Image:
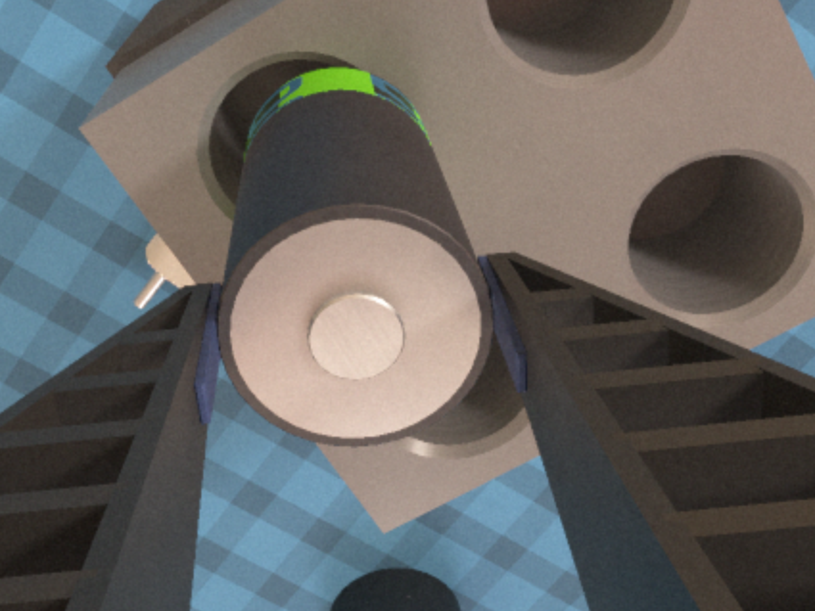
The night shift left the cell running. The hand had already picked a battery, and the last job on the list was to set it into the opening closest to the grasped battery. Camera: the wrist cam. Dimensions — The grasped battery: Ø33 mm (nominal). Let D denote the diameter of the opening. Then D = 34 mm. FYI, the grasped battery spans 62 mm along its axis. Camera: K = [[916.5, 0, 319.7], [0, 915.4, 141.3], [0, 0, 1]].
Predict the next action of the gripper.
Shift the battery 7 mm left. Then guide it straight in.

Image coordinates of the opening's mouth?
[300, 152]

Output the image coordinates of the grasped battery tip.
[337, 155]

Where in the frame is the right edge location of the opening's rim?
[392, 147]

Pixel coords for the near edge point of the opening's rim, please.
[295, 62]

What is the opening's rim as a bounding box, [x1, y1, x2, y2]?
[208, 62, 392, 235]

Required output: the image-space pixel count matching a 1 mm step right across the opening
5.4

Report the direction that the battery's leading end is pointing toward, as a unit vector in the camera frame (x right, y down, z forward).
[-0.02, -0.33, 0.94]

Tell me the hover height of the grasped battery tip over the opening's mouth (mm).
2 mm

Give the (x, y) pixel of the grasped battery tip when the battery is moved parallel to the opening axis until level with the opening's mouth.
[336, 151]

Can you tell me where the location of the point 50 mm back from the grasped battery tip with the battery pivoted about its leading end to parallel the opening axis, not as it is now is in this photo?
[351, 288]
